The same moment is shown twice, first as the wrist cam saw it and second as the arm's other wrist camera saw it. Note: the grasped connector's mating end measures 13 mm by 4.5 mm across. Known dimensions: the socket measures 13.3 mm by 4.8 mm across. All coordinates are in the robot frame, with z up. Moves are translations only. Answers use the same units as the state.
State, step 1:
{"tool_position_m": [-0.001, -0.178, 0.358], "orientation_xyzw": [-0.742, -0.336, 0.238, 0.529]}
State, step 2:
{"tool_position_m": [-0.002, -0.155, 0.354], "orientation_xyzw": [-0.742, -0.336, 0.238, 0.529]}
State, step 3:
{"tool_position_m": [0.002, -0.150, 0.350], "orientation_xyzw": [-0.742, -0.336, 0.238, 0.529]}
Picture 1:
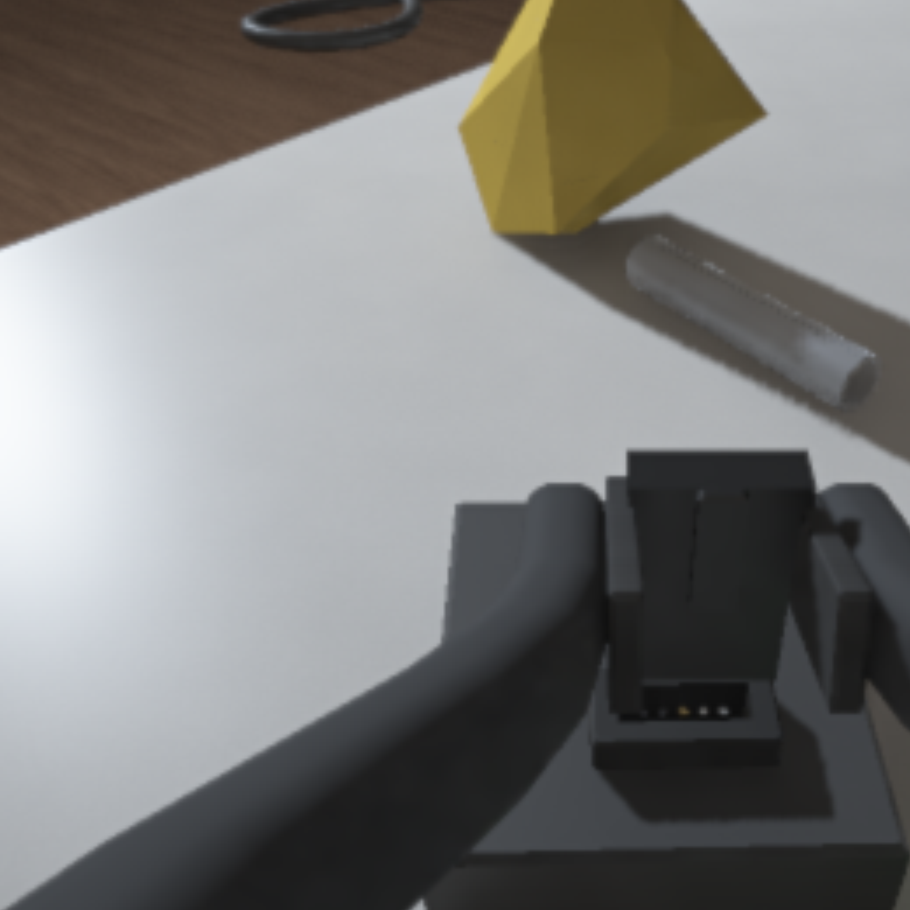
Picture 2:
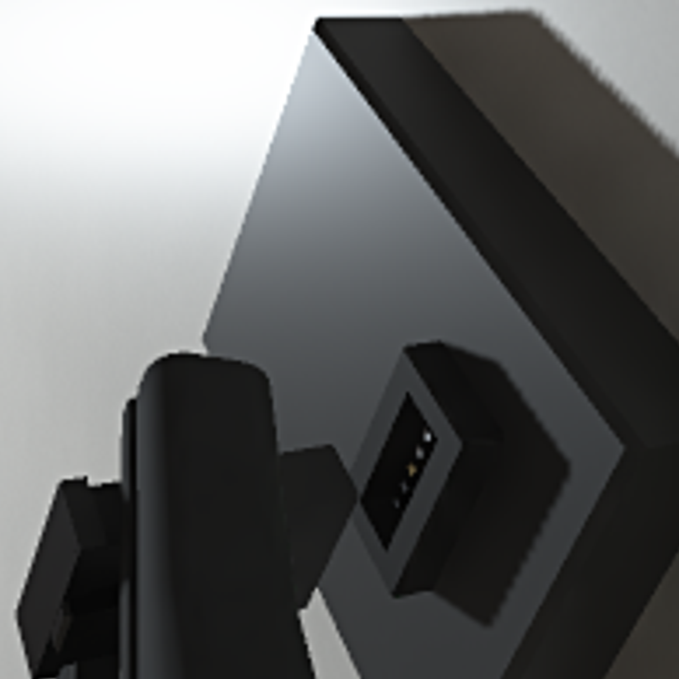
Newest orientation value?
[-0.742, -0.336, 0.238, 0.529]

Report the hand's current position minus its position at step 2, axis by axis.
[0.004, 0.005, -0.004]

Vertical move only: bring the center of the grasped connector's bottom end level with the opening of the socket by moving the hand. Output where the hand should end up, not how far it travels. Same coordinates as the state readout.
[0.002, -0.150, 0.341]
